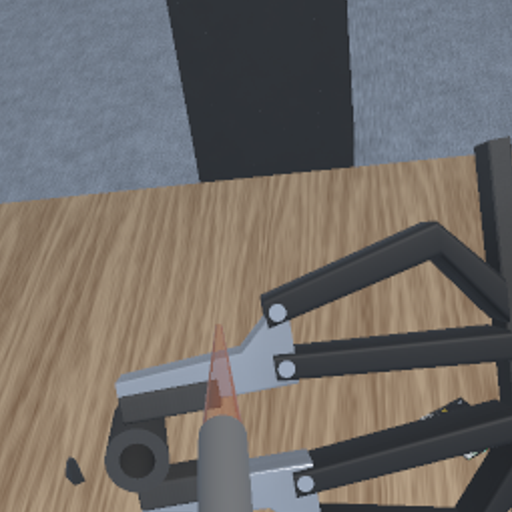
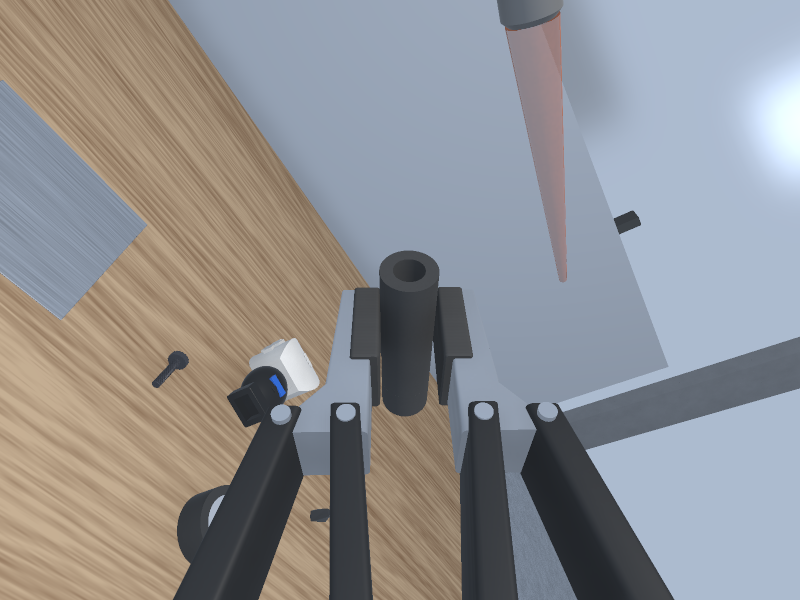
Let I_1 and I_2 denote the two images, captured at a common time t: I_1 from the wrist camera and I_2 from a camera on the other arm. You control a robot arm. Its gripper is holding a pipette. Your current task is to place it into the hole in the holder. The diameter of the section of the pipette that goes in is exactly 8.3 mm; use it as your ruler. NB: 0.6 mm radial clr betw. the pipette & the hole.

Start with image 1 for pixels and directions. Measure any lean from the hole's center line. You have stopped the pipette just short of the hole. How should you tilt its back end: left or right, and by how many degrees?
Right, 3°

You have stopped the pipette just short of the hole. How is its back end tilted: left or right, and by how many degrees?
Left, 3°

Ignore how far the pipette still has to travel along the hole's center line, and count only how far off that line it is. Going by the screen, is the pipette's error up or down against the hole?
The error is up on the screen.

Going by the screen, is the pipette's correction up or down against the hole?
The correction is down on the screen.

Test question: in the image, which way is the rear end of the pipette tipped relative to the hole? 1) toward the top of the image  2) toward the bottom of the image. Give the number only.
2

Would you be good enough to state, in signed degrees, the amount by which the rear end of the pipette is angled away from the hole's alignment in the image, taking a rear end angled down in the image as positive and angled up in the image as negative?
+19°
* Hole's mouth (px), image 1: (137, 461)
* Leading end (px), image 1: (218, 326)
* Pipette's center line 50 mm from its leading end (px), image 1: (222, 427)
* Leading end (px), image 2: (563, 279)
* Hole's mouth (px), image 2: (409, 270)
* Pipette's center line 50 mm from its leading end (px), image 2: (534, 39)
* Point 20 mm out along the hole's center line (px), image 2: (411, 213)
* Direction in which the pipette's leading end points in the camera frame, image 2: [0.30, 0.73, 0.62]
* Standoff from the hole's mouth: 22.0 mm
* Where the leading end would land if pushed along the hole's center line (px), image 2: (540, 342)
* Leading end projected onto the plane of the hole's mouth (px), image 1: (212, 321)

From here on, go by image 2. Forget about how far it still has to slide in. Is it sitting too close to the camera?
Yes

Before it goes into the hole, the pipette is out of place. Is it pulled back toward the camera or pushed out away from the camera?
Pulled back
